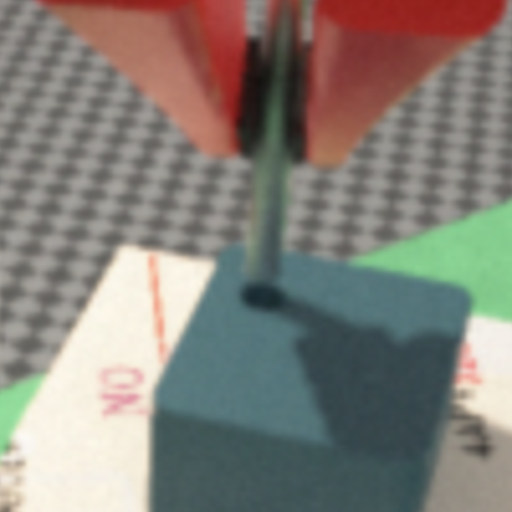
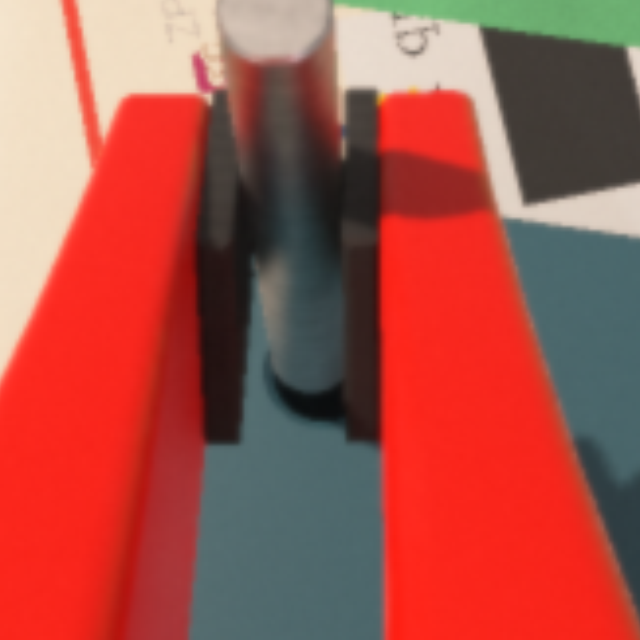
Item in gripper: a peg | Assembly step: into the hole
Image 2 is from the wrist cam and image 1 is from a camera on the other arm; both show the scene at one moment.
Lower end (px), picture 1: (262, 272)
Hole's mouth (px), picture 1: (265, 294)
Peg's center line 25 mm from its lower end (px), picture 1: (273, 153)
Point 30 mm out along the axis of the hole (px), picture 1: (278, 152)
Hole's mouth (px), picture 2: (324, 369)
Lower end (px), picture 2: (312, 353)
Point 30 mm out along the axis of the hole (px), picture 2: (314, 252)
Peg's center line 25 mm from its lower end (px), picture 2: (301, 254)
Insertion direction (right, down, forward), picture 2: [0.01, 0.36, 0.93]
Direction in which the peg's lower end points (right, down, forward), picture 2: [0.02, 0.36, 0.93]
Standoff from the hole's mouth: 0.0048 m
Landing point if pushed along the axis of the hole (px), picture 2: (313, 370)
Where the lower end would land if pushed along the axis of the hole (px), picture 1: (260, 294)
